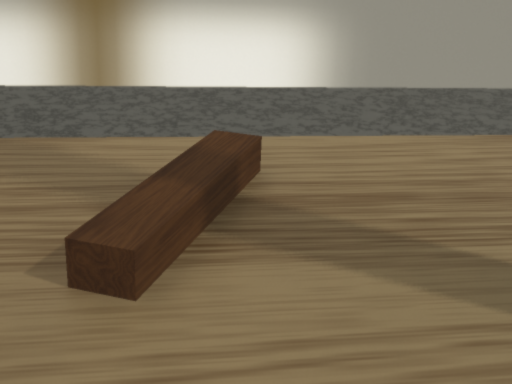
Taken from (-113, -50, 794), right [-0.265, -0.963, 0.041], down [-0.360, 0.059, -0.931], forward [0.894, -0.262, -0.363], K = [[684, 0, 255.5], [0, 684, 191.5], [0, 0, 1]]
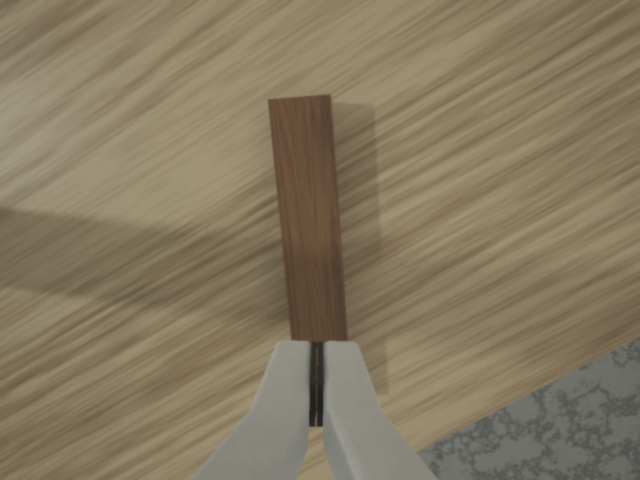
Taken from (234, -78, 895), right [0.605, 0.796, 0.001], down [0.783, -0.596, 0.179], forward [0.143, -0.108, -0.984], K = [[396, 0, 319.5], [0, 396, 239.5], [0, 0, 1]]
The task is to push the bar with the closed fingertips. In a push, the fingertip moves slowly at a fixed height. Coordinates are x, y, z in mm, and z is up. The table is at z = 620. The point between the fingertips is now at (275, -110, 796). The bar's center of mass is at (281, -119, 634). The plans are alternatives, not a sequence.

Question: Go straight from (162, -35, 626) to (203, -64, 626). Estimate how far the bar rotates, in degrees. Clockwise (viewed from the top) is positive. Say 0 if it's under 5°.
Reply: 0

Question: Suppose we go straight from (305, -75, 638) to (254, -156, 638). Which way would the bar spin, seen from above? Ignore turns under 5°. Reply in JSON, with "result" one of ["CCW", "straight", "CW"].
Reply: {"result": "CCW"}

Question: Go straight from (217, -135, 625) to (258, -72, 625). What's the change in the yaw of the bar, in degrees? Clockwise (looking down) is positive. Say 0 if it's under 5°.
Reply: 30
